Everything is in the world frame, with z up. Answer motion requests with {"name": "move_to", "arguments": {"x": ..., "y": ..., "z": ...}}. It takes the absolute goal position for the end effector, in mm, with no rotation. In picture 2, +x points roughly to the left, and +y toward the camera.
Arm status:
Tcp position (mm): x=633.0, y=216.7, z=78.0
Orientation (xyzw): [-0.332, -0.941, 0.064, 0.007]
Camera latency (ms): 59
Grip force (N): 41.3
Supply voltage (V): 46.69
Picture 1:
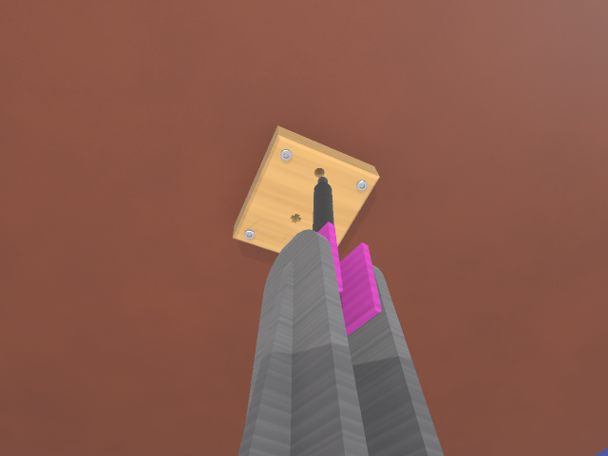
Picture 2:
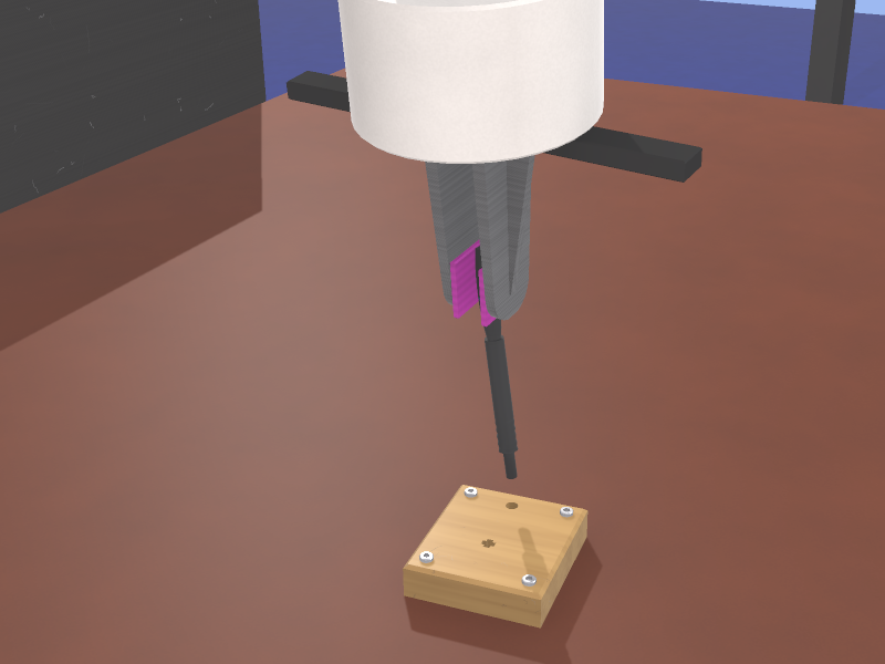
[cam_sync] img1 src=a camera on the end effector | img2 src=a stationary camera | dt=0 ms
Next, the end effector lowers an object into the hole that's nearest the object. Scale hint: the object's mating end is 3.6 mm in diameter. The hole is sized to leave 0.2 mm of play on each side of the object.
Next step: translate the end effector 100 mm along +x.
{"name": "move_to", "arguments": {"x": 733.0, "y": 216.7, "z": 78.0}}
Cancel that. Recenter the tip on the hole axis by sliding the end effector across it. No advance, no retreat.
{"name": "move_to", "arguments": {"x": 633.1, "y": 218.0, "z": 78.0}}
